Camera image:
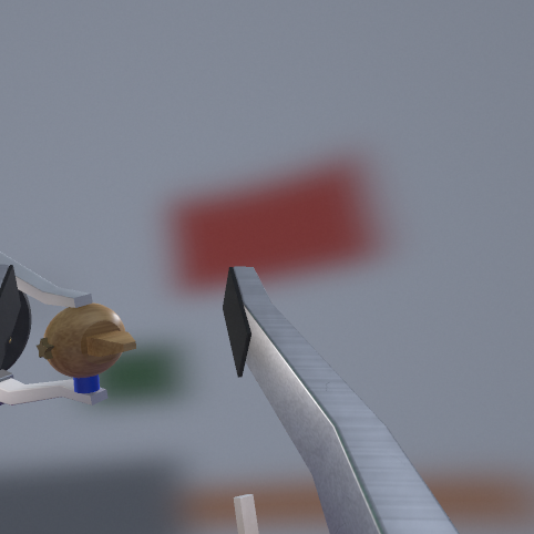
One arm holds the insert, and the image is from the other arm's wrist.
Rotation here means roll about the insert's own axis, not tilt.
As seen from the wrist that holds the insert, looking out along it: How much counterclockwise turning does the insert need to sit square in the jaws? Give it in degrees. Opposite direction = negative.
-6
